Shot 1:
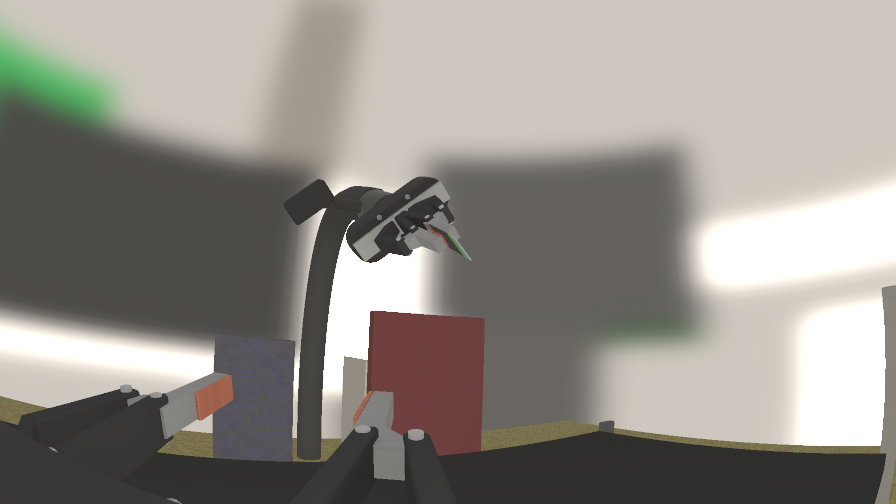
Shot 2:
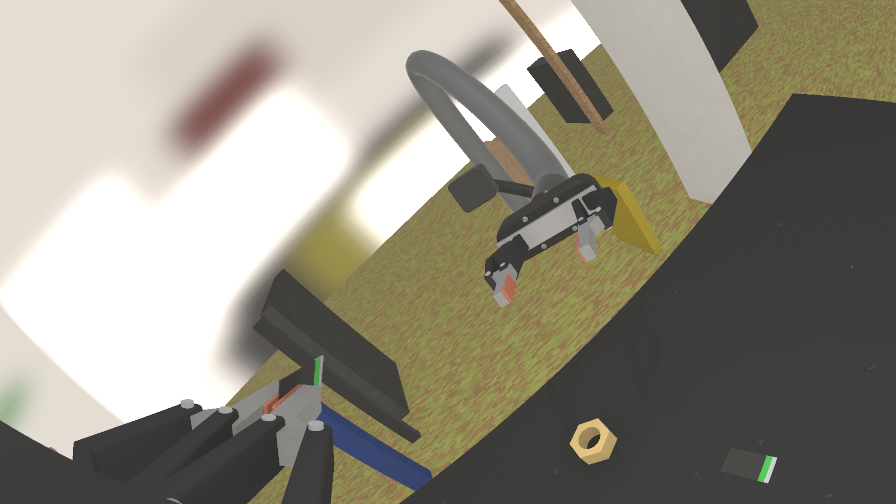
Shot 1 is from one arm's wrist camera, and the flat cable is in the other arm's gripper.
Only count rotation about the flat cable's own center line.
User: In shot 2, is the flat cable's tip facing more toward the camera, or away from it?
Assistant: away
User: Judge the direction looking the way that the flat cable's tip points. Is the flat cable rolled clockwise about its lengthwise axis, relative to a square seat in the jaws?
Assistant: yes
